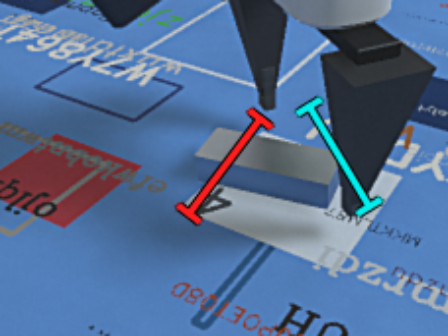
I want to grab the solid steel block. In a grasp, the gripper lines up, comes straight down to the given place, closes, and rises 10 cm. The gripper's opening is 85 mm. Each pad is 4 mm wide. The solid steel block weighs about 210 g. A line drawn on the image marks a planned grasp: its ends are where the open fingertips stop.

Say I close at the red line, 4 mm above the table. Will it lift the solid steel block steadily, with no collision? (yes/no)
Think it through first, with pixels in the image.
Open fingertips: (189, 213) and (260, 118)
Way in: clear.
The fingers overlap it by 11 mm from their tips.
Width at the pads: 25 mm
Once gripped, the pads press on it head-on.
Weight: about 210 g
Center of mass: (270, 166), 24 mm horizontally from the middle of where it's gripped
The pads can hold that.
Answer: yes
